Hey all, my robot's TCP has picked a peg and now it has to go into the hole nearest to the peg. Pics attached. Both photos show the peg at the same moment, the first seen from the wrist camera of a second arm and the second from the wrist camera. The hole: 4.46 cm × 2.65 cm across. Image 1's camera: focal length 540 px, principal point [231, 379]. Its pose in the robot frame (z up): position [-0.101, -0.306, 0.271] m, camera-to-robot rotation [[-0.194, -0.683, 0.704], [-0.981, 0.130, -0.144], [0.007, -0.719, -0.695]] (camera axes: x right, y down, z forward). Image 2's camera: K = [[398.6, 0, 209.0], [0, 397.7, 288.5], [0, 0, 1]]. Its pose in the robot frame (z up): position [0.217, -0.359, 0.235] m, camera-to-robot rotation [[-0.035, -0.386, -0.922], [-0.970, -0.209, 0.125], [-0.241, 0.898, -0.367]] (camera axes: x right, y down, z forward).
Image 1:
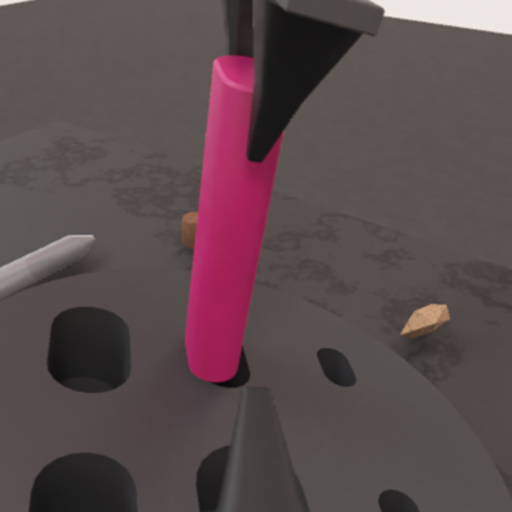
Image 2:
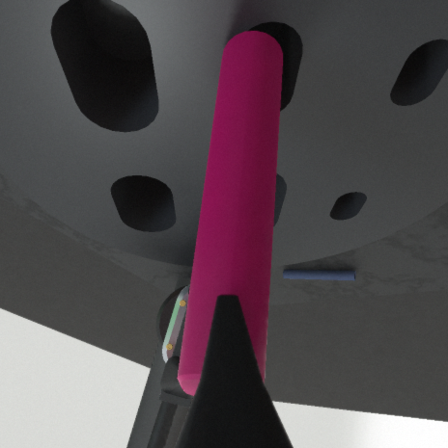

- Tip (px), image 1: [210, 354]
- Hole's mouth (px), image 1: [221, 357]
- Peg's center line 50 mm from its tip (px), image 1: [223, 267]
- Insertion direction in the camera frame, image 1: [-0.24, 0.72, 0.65]
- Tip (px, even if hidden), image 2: [250, 78]
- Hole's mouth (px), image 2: [265, 75]
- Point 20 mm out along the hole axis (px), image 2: [268, 112]
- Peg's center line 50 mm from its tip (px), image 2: [240, 177]
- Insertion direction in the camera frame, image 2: [0.00, -0.93, 0.38]
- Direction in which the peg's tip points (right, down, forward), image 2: [0.11, -0.92, 0.38]
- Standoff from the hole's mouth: 1.3 mm
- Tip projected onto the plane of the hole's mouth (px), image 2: [250, 76]
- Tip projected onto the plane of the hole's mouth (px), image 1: [209, 356]
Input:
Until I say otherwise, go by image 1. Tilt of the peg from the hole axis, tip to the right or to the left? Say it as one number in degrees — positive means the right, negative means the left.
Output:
+6
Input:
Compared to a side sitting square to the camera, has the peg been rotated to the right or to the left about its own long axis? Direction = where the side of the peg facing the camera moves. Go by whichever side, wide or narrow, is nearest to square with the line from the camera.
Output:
Right
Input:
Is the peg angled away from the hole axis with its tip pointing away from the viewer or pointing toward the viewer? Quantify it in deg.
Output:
Away, 2 degrees
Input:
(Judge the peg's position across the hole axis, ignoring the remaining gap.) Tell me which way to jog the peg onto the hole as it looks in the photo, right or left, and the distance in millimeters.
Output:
Right, 5.8 millimeters
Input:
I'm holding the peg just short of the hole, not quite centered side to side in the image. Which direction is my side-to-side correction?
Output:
Rightward.
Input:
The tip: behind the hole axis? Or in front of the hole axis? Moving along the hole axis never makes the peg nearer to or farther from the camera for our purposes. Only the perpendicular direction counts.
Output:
In front
